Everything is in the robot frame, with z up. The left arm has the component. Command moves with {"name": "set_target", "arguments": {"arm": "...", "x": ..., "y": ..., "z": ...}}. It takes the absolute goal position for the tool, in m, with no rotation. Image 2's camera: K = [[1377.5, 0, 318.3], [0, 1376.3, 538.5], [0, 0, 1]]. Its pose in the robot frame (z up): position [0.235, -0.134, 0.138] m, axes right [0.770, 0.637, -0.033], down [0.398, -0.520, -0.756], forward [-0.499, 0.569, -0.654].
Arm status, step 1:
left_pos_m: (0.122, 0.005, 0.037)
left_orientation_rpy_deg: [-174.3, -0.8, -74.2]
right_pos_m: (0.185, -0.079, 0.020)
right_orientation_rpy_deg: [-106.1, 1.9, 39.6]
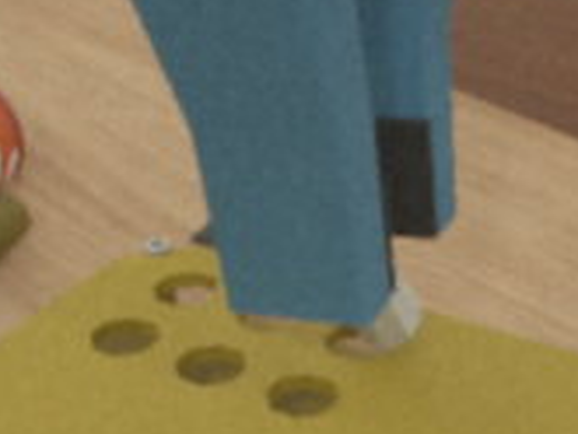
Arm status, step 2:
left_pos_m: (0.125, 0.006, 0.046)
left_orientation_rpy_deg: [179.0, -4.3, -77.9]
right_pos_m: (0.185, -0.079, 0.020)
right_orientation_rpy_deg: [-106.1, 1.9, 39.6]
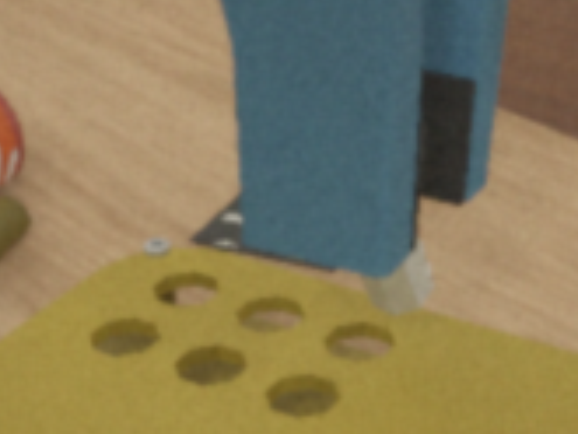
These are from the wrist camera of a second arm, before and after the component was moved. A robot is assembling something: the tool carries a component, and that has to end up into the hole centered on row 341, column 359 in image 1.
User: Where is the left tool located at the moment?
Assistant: (0.125, 0.006, 0.046)
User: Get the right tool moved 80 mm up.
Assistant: {"name": "set_target", "arguments": {"arm": "right", "x": 0.185, "y": -0.079, "z": 0.100}}
